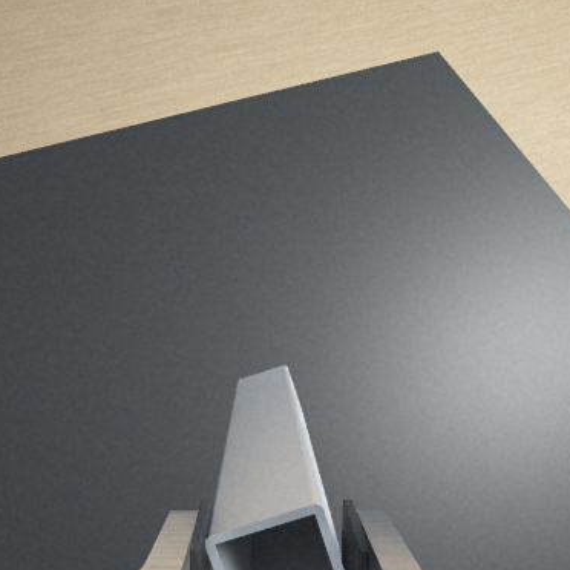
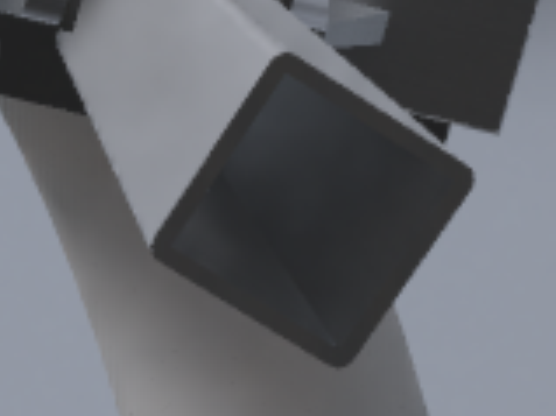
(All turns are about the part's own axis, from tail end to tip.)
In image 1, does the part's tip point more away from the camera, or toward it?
Away
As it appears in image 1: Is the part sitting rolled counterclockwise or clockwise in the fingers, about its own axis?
Counterclockwise
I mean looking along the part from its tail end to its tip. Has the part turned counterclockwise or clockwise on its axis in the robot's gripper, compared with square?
Counterclockwise
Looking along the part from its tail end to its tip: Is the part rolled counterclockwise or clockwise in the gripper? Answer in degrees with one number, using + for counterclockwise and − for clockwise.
18
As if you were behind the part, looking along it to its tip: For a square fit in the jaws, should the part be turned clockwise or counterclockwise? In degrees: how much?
18 degrees clockwise
